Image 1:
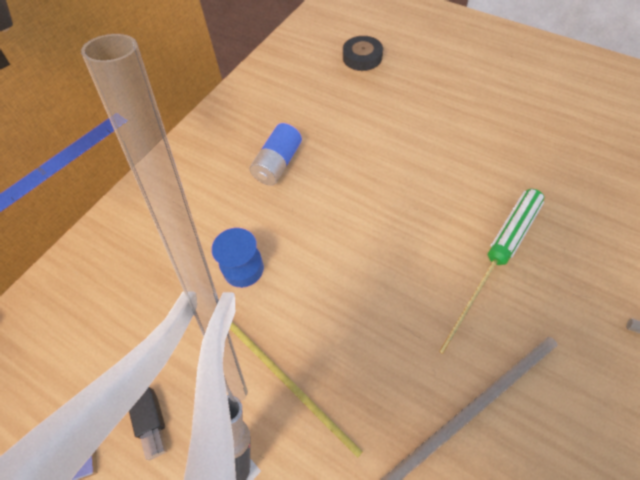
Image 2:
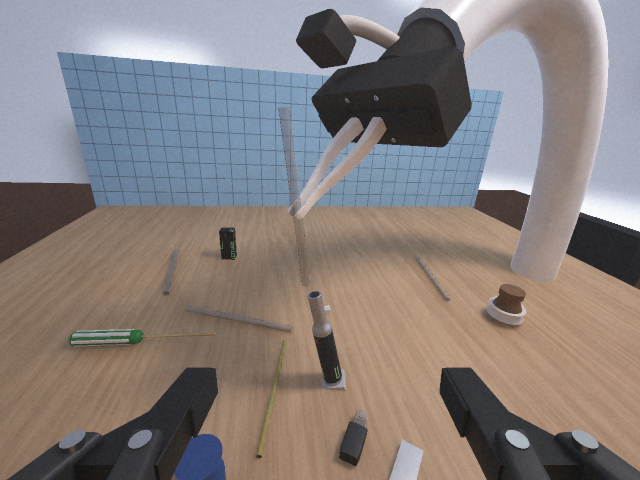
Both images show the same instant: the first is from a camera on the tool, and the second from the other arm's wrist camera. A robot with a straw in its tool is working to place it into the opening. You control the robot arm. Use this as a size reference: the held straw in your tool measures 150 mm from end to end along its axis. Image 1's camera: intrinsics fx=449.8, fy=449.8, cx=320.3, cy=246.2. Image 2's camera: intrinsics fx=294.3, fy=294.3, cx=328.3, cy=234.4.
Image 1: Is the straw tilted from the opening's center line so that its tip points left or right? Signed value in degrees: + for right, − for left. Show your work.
Tip at (238, 392)
50 mm back along its center line: (218, 339)
If it were straight, that would be at (235, 334)
The difference has a component of 17.0 px left
At about 3.11 px/mm, that's 17.0 / 3.11 = 5.5 mm
Its tail end leans asin(5.5 / 50) = 6° that way, so its tip points right
Final answer: 6
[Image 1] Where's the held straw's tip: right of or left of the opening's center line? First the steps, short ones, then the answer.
Tip at (238, 392), opening at (227, 409)
Gap along the axis ≈ 11.7 mm
Pushed straight in, it lands at (238, 402)
Its miss has a component of 11.7 px right
Scale that way ≈ 2.37 px/mm
Offset = 11.7 / 2.37 = 4.9 mm
Final answer: right
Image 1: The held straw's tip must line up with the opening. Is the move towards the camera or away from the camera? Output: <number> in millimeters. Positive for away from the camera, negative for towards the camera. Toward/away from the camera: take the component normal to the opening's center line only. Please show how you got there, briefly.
Image 1: tip at (238, 392), opening at (227, 409)
Image 2: tip at (306, 283), opening at (314, 294)
Let g be the gap along the axis, d the offset away from image 1's camera, and s the offset to the right in image 1
s ≈ 5.0 mm
In image 1 it looks 5.7 mm out along the axis: 0.34 g + 0.94 d - 0.03 s = 5.7
In image 2 it looks 11.1 mm out along the axis: 0.84 g - 0.37 d + 0.39 s = 11.1
Solving: g = 11.8 mm, d = 2.0 mm
Final answer: -2.0
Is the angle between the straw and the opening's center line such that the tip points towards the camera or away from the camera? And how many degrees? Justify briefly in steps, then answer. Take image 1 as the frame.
If it were straight, the straw would be seen about 21° from end-on
It's seen about 21° from end-on
Its tail end leans 21 - 21 = 0°
Final answer: 0 degrees
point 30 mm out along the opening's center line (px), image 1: (224, 381)
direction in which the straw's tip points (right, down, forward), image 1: [-0.02, 0.60, 0.80]
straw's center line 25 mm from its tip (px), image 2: (303, 260)
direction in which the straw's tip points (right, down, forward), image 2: [0.08, 0.90, 0.42]
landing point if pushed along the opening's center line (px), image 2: (308, 294)
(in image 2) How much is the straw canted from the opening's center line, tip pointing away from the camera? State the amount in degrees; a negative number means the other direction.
4
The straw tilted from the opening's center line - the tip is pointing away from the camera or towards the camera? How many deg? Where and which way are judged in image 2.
4 degrees away
